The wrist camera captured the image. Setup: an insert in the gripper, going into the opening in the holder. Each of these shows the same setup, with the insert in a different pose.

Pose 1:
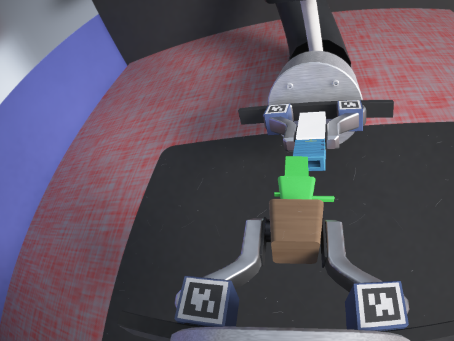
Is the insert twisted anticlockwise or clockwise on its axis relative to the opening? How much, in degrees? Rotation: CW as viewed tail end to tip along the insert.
8 degrees clockwise
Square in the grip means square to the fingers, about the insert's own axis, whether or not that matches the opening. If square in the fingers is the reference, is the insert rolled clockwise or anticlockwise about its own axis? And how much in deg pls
0 degrees
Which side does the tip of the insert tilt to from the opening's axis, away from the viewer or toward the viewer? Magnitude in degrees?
1 degree away
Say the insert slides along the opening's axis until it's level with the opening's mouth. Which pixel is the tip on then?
(297, 155)

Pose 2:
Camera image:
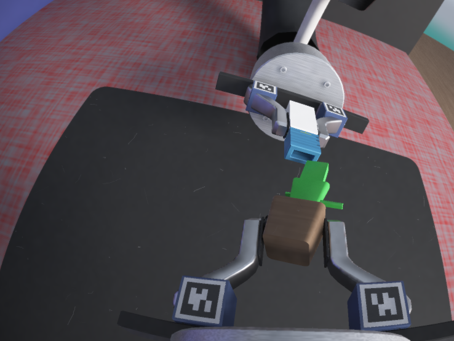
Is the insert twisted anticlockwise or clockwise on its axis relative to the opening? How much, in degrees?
24 degrees anticlockwise
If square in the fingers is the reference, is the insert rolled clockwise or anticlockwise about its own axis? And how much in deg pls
4 degrees anticlockwise
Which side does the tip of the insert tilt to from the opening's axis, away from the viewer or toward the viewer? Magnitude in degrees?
6 degrees away
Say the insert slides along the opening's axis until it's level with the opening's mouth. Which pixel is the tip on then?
(317, 160)

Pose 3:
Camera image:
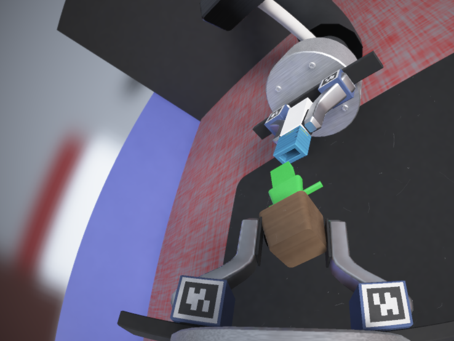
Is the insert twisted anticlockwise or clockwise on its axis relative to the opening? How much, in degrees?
11 degrees clockwise
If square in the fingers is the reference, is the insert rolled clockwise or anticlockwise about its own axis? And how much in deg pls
30 degrees anticlockwise
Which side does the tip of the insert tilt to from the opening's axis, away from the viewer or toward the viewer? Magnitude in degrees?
17 degrees away
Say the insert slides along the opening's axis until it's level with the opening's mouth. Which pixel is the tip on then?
(285, 156)

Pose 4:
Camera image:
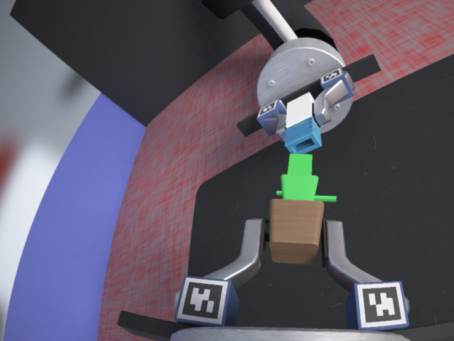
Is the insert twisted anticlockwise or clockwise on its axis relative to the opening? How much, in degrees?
30 degrees clockwise
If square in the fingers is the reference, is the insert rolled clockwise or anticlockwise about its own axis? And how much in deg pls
2 degrees anticlockwise
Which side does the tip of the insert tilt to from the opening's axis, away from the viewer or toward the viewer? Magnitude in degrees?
2 degrees toward
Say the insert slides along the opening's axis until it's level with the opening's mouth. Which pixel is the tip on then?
(300, 149)

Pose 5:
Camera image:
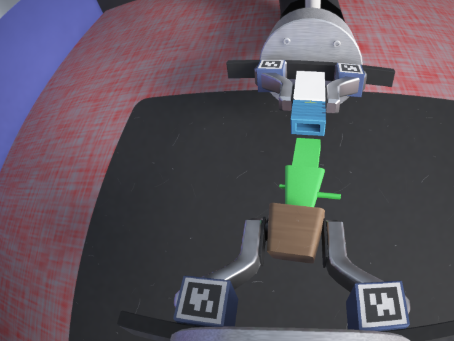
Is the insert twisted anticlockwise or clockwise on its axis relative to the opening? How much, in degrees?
4 degrees anticlockwise
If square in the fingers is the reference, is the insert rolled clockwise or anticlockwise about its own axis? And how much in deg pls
6 degrees anticlockwise
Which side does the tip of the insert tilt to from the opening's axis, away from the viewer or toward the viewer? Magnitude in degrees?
11 degrees toward
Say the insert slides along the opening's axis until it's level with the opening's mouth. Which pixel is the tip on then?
(309, 130)

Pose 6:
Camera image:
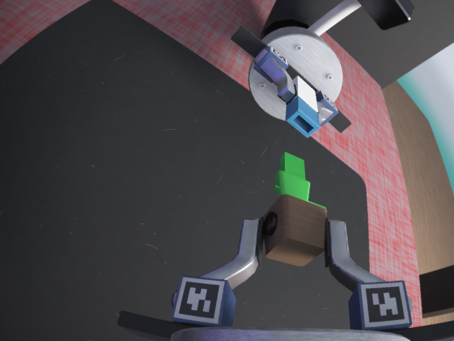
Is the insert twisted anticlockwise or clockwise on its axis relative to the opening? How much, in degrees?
14 degrees anticlockwise
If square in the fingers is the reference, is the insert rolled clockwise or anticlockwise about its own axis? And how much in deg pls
30 degrees clockwise
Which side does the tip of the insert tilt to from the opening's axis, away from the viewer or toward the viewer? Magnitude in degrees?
1 degree toward
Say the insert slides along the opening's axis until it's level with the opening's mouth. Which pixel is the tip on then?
(292, 139)

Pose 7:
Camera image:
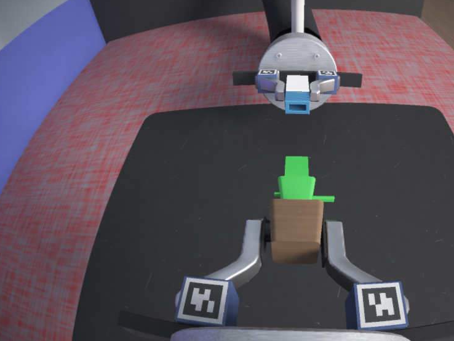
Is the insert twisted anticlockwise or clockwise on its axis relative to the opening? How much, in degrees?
0 degrees
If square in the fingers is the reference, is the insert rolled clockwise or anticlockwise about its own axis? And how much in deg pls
0 degrees
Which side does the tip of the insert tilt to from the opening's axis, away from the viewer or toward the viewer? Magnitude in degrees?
0 degrees
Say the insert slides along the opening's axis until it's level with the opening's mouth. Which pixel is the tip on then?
(297, 107)
